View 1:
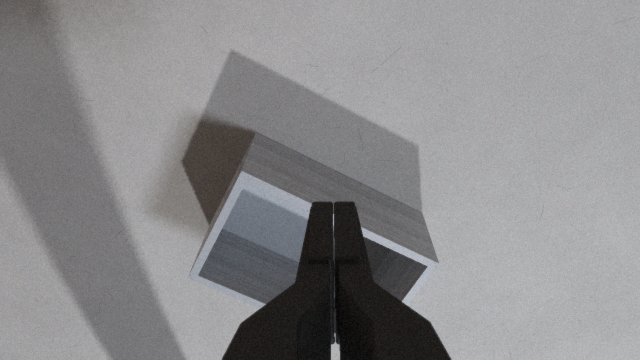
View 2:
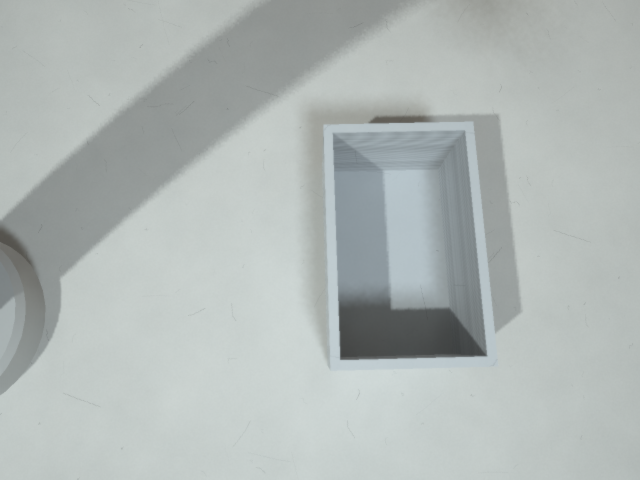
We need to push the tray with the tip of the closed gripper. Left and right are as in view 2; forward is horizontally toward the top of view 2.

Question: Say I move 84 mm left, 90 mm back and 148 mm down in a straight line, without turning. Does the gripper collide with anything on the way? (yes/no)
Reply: yes
